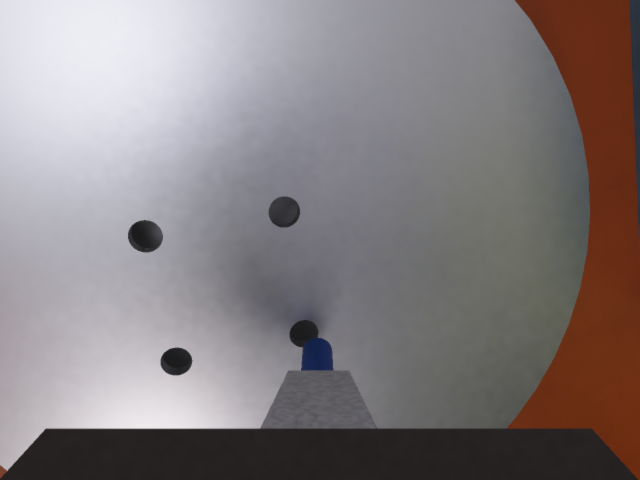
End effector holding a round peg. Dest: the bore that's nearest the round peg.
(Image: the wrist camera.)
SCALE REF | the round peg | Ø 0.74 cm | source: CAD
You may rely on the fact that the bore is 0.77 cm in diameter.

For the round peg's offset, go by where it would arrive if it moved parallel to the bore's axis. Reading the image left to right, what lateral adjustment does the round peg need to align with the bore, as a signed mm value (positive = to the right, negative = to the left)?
-2 mm
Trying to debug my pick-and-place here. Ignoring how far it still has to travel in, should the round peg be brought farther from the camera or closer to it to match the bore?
Closer
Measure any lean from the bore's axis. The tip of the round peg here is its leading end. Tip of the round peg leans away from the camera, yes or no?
Yes
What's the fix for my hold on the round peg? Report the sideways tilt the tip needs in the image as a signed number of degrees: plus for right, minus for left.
-10.5°
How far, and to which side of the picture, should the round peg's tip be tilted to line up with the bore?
10.5° to the left
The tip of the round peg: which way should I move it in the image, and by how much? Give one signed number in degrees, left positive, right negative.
10.5°
